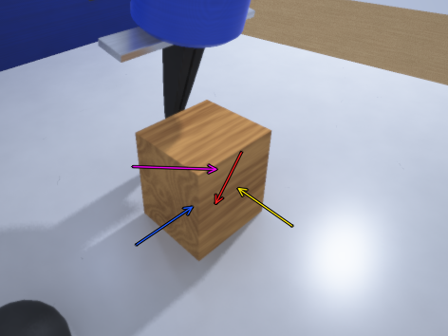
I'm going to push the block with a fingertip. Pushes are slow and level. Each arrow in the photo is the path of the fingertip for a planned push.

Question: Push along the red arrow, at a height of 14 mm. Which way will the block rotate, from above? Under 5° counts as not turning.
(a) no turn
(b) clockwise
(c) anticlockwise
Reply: b
